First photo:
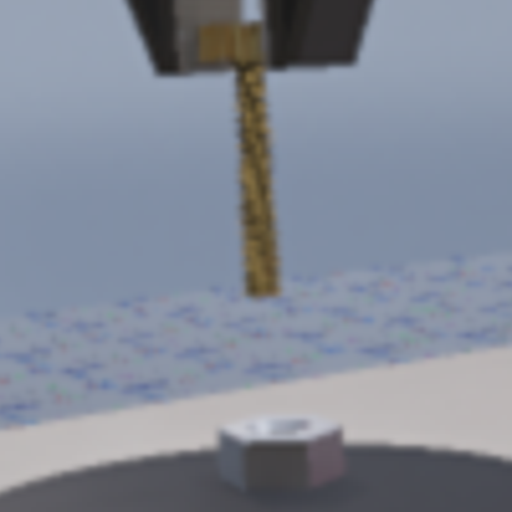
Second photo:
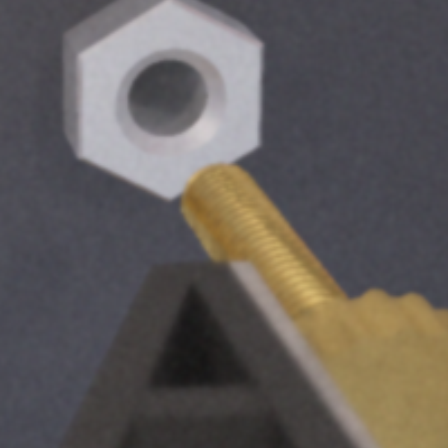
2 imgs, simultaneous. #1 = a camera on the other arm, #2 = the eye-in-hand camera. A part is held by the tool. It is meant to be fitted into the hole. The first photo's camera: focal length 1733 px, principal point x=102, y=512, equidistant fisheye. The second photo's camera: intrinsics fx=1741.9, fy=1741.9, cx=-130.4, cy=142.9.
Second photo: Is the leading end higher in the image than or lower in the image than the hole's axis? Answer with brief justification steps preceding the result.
Leading end at x=217, y=196, hole at x=171, y=103
Gap along the axis ≈ 19.9 mm
Pushed straight in, it lands at x=161, y=118
Its miss has a component of 15.3 px down in the image
Scale that way ≈ 10.76 px/mm
Offset = 15.3 / 10.76 = 1.4 mm
Answer: Lower
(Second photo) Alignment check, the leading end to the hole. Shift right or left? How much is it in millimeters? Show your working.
Leading end at x=217, y=196, hole at x=171, y=103
Gap along the axis ≈ 19.9 mm
Pushed straight in, it lands at x=161, y=118
Its miss has a component of 9.2 px left
Scale that way ≈ 11.14 px/mm
Offset = 9.2 / 11.14 = 0.8 mm
Answer: Right, 0.8 mm
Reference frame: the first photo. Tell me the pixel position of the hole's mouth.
x=279, y=426
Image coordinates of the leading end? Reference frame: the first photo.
x=262, y=295
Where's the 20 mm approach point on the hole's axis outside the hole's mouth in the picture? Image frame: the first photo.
x=272, y=294
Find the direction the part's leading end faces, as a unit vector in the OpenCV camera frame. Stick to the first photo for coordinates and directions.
[0.07, 0.97, 0.25]
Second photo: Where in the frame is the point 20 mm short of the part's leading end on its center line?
x=292, y=299
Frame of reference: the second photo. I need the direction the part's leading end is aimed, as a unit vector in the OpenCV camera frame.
[-0.06, -0.32, 0.95]
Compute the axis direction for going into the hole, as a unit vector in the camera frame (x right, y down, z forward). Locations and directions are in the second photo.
[-0.06, -0.32, 0.95]
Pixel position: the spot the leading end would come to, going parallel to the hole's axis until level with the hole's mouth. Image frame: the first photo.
x=269, y=427
